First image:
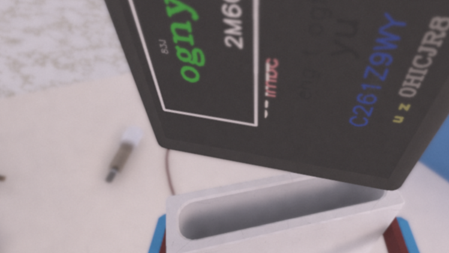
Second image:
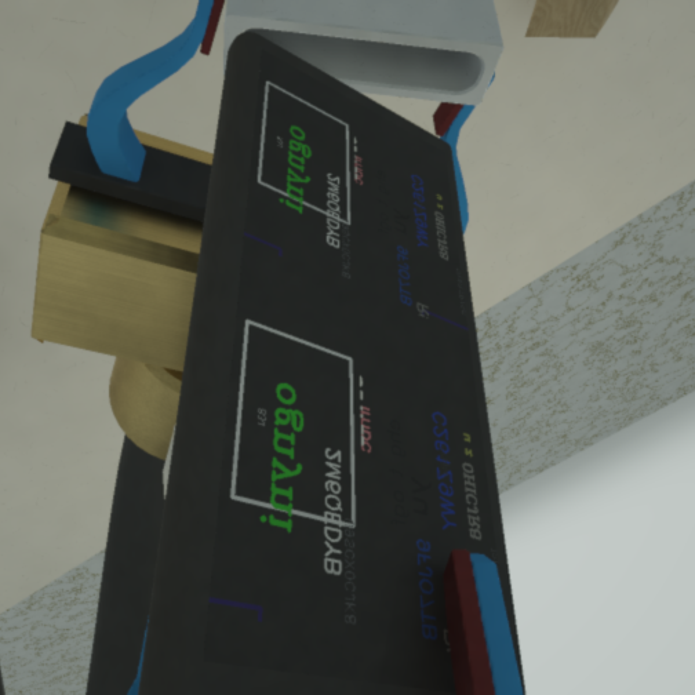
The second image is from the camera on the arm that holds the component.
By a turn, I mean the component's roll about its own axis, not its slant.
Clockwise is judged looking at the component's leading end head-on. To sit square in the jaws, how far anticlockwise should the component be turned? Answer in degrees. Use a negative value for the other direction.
-31
